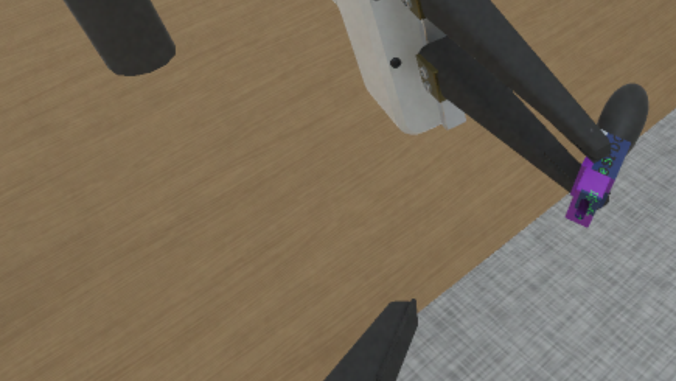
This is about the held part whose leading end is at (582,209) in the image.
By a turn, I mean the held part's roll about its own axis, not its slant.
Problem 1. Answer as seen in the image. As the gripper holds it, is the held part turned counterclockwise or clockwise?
Clockwise
